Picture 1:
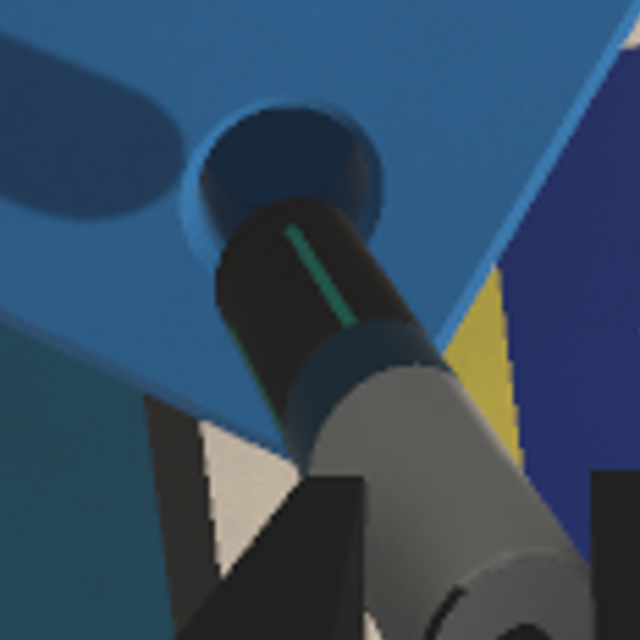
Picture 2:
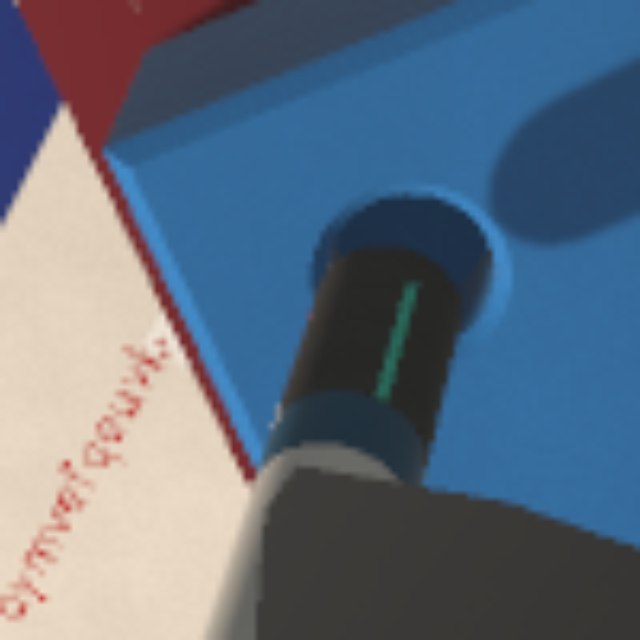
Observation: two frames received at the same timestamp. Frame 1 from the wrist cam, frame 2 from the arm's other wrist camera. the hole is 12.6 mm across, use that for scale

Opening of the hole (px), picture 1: (282, 196)
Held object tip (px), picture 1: (286, 269)
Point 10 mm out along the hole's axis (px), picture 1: (286, 260)
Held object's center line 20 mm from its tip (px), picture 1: (372, 414)
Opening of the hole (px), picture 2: (410, 278)
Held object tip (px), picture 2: (390, 305)
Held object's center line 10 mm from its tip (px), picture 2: (367, 382)
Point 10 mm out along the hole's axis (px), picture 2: (409, 327)
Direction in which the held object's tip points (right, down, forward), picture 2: [0.22, -0.58, 0.79]
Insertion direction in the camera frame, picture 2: [0.10, -0.41, 0.91]
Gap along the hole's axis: 7.9 mm
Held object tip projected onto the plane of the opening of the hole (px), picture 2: (391, 267)
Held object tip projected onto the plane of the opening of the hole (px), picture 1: (284, 218)
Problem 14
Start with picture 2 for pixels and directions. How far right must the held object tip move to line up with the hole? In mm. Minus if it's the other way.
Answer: 1.4
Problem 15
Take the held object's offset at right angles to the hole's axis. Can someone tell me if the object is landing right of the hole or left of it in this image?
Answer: It's landing left of it.
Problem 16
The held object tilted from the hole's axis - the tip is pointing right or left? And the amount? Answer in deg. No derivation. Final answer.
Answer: 7° right
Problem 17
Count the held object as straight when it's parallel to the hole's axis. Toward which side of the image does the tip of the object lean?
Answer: Right
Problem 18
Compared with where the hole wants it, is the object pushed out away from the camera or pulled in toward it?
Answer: Pulled in
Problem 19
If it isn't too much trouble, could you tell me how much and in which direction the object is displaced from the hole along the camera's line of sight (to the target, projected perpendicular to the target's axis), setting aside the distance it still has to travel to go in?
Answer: 0.9 mm toward the camera
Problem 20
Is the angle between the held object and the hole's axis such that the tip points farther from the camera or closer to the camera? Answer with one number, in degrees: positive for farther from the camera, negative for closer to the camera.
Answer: -12
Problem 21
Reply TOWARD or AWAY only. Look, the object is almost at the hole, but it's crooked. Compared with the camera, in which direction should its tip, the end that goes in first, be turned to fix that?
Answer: AWAY
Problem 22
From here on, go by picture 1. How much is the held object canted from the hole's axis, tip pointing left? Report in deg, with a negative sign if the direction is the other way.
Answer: 14
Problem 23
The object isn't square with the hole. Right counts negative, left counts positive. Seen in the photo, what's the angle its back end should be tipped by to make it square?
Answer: 14°
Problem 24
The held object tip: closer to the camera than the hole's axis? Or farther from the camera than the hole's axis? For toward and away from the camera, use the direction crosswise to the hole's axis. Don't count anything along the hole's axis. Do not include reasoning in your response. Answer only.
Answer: Farther
